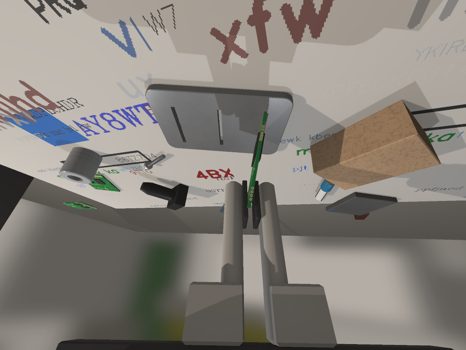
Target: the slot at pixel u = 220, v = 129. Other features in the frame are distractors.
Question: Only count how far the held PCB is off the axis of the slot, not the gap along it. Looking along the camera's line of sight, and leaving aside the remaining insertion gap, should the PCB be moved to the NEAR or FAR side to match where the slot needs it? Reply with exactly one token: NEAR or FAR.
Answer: FAR
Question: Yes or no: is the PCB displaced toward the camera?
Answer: Yes
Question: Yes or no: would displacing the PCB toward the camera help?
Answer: No
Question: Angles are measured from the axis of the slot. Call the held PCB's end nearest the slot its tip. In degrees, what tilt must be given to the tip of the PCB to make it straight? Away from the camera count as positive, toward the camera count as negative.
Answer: +18°
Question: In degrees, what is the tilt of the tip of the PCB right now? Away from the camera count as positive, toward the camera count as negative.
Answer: -18°
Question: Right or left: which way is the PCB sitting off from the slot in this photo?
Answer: right
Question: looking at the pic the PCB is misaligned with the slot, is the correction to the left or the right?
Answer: to the left
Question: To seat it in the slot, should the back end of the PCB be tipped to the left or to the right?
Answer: right
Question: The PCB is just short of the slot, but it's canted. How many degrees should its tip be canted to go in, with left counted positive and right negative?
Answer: +6°
